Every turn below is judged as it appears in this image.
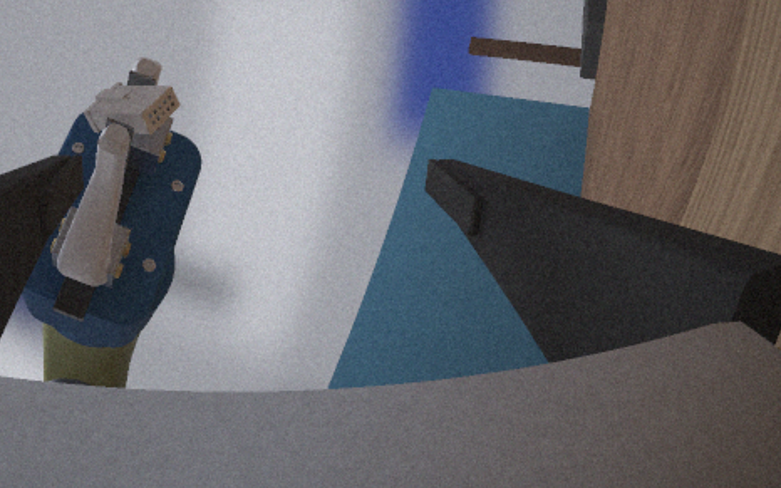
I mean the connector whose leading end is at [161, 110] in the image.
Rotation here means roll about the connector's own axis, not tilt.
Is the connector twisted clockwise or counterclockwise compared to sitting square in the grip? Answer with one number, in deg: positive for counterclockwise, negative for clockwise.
-16
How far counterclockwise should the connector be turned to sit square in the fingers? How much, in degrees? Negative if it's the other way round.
16
